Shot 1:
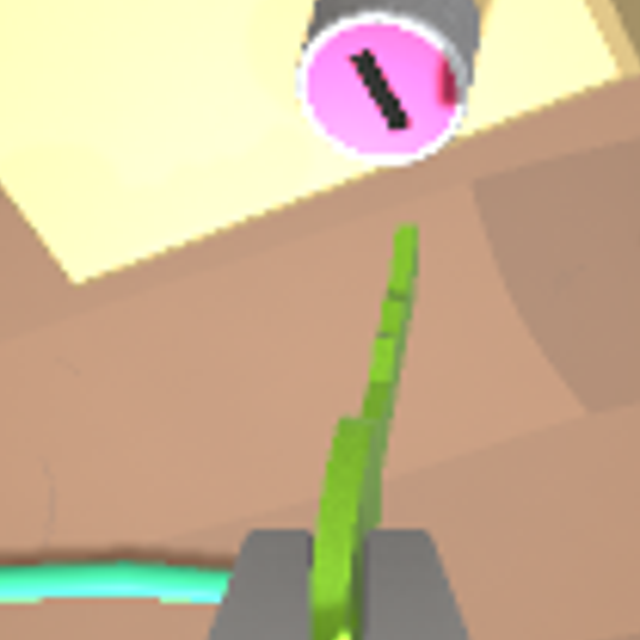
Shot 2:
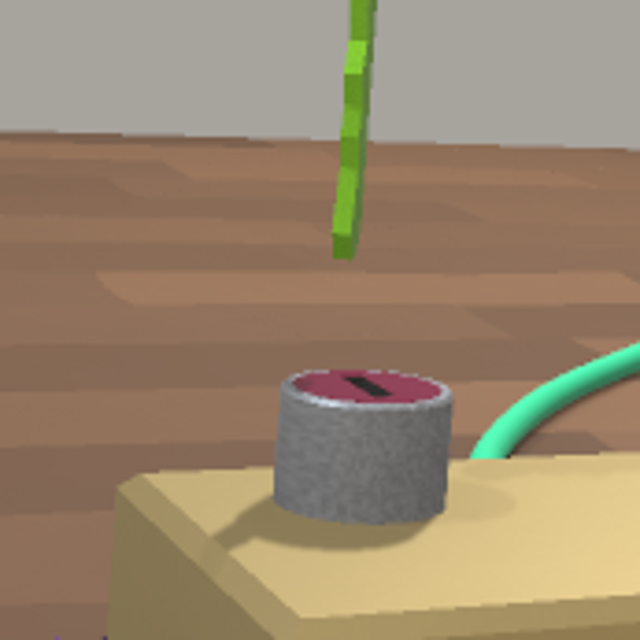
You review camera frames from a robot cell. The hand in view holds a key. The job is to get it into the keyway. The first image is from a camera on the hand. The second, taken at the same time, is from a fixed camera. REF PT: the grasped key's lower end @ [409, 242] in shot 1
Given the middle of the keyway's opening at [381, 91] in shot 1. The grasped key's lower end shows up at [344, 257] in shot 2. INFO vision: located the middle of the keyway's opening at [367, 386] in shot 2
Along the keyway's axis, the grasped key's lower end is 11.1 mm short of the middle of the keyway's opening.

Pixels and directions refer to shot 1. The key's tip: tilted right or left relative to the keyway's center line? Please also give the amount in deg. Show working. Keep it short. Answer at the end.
Tip at [409, 242]
50 mm back along its center line: [333, 626]
If it were straight, that would be at [333, 626]
The difference has a component of 0.0 px left
At about 12.76 px/mm, that's 0.0 / 12.76 = 0.0 mm
Its rear end leans asin(0.0 / 50) = 0° that way
Final answer: 0°

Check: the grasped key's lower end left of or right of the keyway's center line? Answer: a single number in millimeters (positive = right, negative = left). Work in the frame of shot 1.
5.6

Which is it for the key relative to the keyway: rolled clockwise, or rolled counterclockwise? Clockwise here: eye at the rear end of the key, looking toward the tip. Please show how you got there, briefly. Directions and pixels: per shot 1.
Across its tip, its midline runs from [400, 241] to [419, 242]
Matched to the keyway, that would run from [401, 245] to [418, 239]
So it's rolled about 29° clockwise
Final answer: Clockwise

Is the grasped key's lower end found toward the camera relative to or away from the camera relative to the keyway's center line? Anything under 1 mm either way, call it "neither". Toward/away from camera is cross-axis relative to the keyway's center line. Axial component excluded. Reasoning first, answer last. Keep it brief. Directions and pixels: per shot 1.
Shot 1: tip at [409, 242], keyway at [381, 91]
Shot 2: tip at [344, 257], keyway at [367, 386]
Let g be the gap along the axis, d the offset away from shot 1's camera, and s the offset to the right in shot 1
s ≈ 5.6 mm
In shot 1 it looks 12.8 mm out along the axis: 0.55 g + 0.84 d - 0.02 s = 12.8
In shot 2 it looks 12.8 mm out along the axis: 0.98 g + 0.2 d + 0.06 s = 12.8
Solving: g = 11.1 mm, d = 8.1 mm
Final answer: Away
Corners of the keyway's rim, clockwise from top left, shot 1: [347, 57], [369, 48], [414, 125], [392, 134]
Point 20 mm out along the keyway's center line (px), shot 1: [352, 215]
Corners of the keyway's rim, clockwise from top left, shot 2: [339, 376], [362, 376], [396, 397], [373, 397]
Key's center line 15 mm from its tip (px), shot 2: [355, 110]
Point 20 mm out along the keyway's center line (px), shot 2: [382, 184]
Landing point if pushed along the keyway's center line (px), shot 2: [337, 365]
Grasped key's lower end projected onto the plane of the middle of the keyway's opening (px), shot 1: [423, 174]
